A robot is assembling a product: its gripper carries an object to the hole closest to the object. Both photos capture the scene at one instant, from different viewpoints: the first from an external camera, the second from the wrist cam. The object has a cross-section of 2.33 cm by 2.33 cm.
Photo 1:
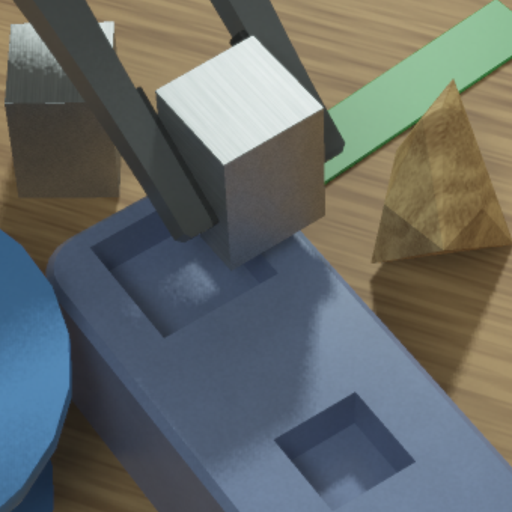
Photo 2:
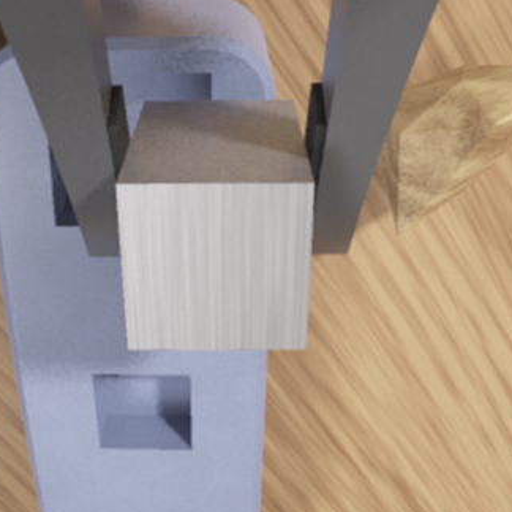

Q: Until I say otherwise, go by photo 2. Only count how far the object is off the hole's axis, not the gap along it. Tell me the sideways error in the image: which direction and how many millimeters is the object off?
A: Right, 15.1 mm

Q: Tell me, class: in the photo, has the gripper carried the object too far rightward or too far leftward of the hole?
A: It has carried it too far rightward.
